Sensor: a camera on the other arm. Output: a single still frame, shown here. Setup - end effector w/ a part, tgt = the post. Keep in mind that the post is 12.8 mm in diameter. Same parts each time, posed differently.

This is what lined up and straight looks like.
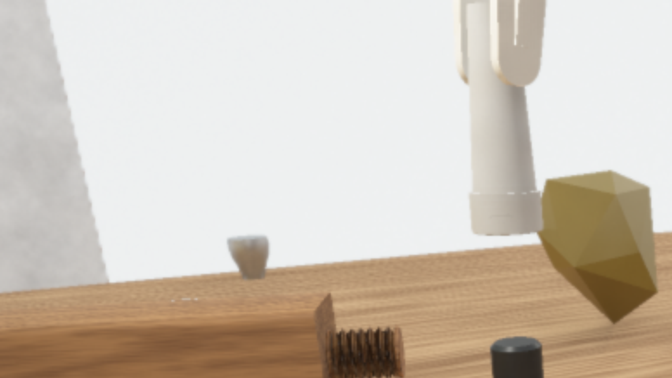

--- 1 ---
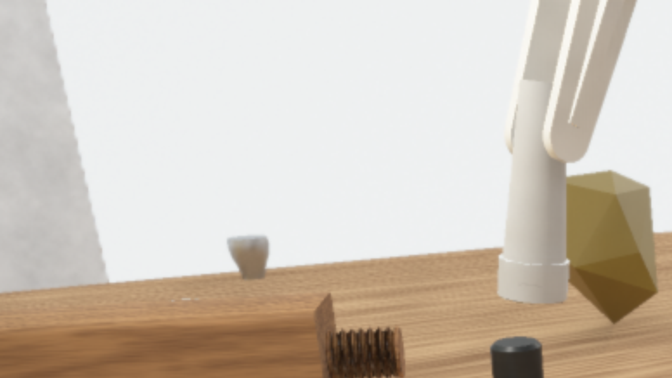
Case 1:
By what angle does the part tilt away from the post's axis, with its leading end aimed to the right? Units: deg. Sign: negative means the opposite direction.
-6.6

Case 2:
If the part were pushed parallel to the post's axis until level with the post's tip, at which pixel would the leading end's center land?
[535, 342]

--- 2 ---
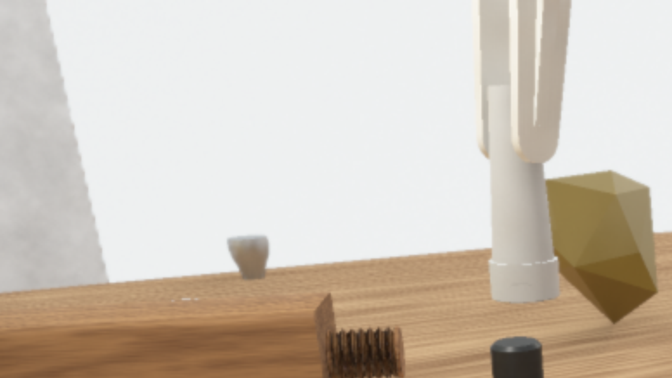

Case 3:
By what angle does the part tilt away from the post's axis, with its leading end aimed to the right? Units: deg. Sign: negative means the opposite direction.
0.2

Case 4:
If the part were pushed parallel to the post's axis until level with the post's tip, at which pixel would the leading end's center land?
[528, 338]

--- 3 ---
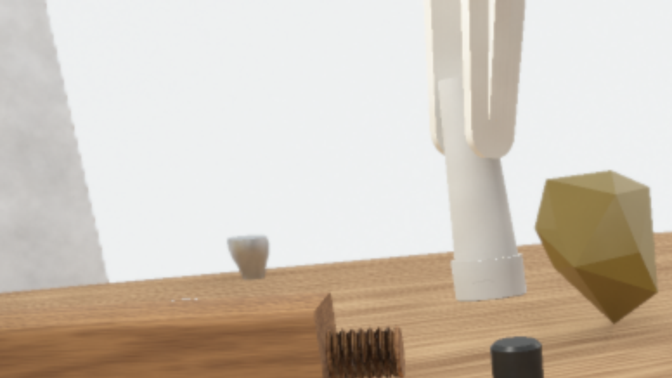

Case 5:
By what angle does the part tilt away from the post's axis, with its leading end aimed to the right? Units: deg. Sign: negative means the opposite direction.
3.3

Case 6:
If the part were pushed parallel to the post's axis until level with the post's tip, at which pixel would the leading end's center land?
[495, 345]

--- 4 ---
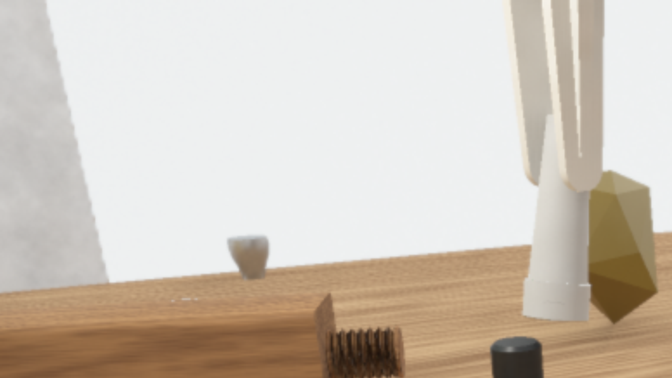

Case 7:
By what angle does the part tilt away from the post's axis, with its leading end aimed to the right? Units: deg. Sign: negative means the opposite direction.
-7.2

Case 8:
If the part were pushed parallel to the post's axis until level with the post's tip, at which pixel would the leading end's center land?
[556, 333]

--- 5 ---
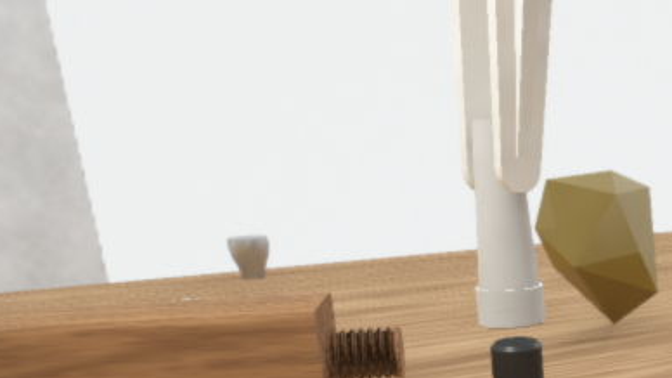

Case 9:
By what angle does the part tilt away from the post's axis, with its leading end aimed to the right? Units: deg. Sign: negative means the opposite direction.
0.9

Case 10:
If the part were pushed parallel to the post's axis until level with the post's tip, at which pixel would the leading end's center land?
[513, 334]

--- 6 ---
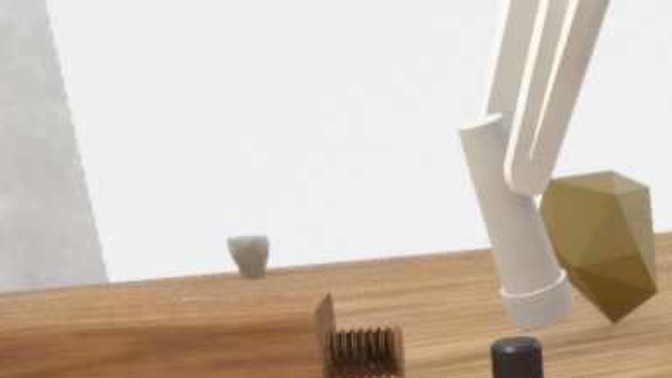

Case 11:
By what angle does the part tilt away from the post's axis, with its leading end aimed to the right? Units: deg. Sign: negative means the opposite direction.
14.2

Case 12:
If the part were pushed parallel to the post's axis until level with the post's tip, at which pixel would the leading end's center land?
[545, 334]

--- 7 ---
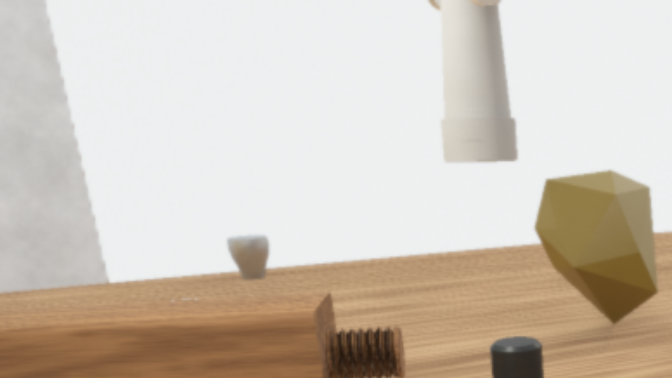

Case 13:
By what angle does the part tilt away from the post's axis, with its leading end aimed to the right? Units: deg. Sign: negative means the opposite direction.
-0.3

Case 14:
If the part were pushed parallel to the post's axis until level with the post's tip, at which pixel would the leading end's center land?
[496, 343]
